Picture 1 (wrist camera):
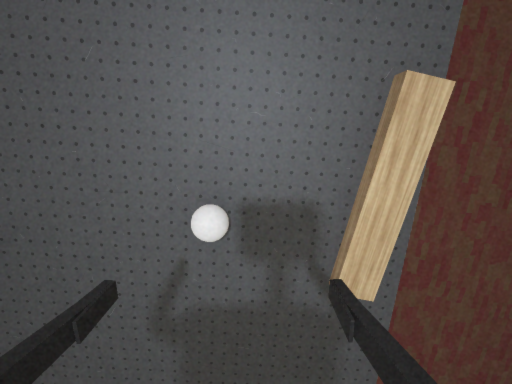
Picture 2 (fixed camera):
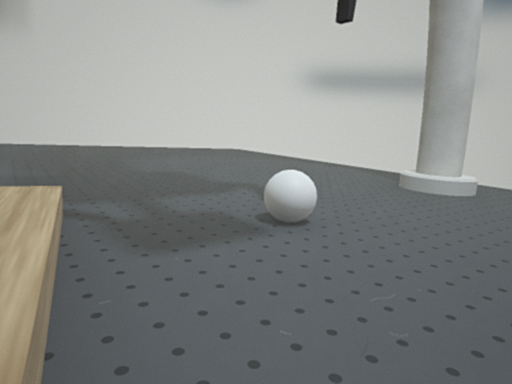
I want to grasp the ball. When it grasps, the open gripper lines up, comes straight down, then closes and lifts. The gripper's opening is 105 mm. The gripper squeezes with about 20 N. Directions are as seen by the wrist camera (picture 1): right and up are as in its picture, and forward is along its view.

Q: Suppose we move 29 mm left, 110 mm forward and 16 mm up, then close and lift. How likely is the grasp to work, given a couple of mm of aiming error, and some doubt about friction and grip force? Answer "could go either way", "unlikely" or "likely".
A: could go either way
